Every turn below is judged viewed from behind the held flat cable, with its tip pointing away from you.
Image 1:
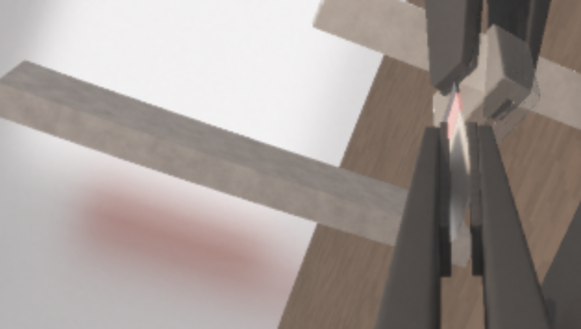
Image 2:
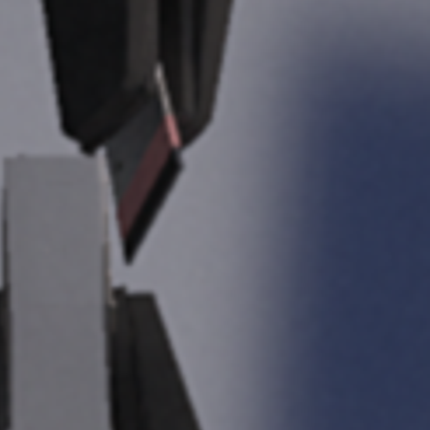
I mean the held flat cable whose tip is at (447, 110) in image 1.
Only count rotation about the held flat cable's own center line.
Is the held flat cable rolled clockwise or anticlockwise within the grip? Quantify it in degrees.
clockwise, 15°

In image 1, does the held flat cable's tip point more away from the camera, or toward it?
away

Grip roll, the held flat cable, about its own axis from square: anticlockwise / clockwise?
clockwise
